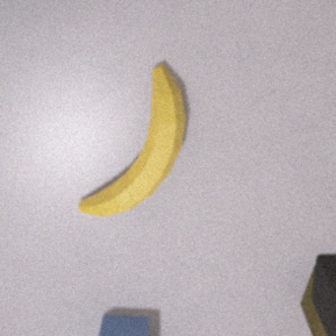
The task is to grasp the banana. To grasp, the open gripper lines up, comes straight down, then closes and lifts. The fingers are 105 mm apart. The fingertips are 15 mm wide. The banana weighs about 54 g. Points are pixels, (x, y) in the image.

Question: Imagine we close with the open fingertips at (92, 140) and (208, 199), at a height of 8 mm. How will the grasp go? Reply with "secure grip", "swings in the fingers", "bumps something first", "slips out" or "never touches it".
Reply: secure grip
